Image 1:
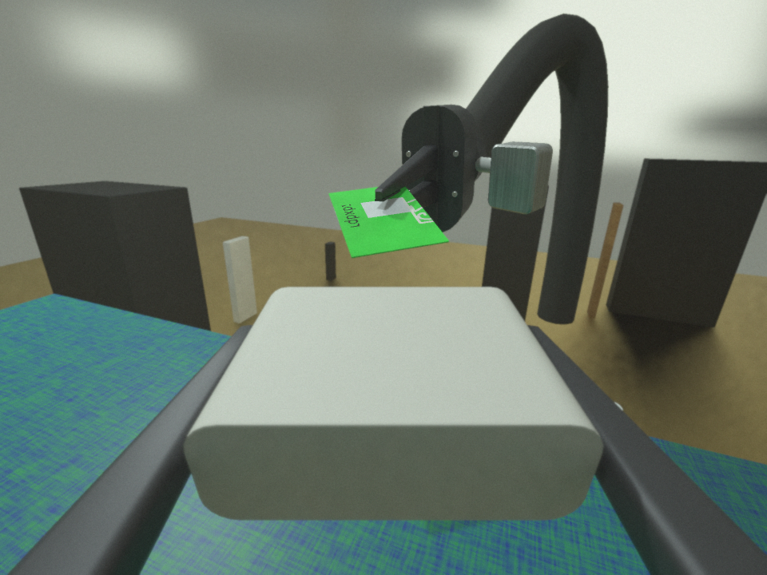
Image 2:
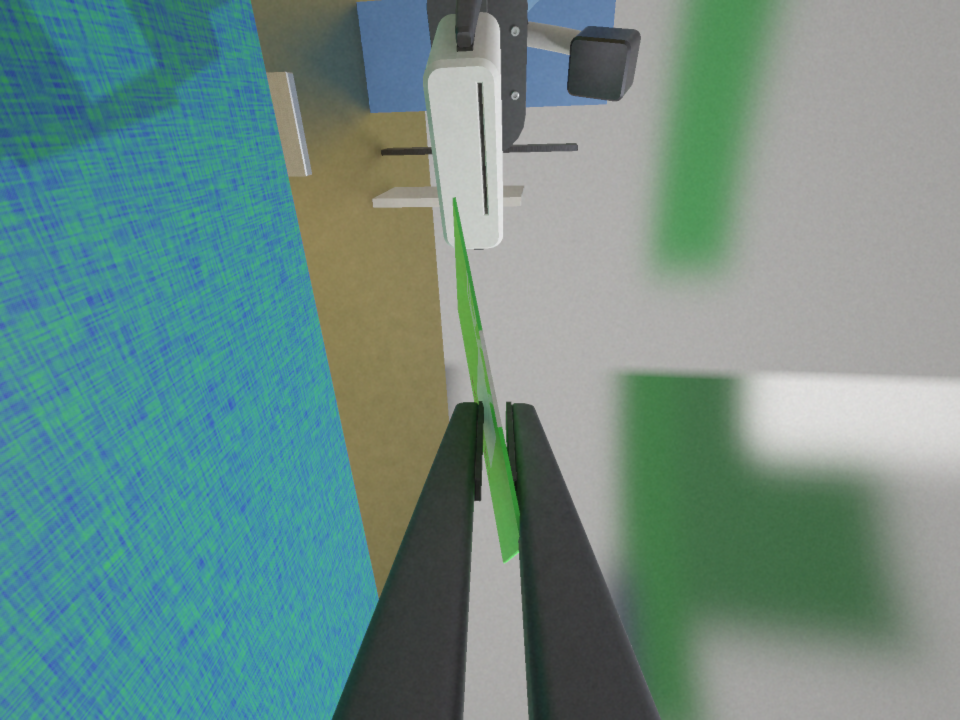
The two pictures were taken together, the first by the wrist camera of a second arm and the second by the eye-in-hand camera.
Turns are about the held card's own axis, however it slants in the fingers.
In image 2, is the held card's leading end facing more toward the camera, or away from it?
away

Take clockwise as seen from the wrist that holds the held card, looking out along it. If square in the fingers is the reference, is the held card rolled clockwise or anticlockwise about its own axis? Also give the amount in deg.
clockwise, 1°

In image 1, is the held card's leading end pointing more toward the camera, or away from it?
toward

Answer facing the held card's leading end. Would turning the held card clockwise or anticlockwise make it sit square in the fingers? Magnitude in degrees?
clockwise, 1°
